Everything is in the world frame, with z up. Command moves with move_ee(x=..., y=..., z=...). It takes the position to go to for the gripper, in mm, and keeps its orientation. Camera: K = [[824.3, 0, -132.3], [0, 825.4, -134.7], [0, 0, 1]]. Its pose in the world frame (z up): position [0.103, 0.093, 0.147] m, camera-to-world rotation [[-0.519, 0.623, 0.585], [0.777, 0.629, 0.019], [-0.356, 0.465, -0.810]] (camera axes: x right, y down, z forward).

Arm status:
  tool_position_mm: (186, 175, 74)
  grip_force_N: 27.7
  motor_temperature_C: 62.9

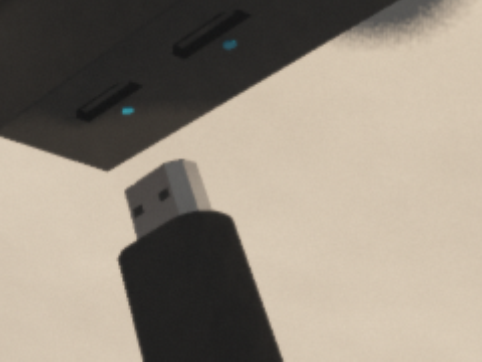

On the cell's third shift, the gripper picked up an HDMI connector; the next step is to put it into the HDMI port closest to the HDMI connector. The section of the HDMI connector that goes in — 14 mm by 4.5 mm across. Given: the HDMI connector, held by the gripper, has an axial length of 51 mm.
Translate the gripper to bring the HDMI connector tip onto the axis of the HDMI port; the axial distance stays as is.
move_ee(x=193, y=176, z=73)
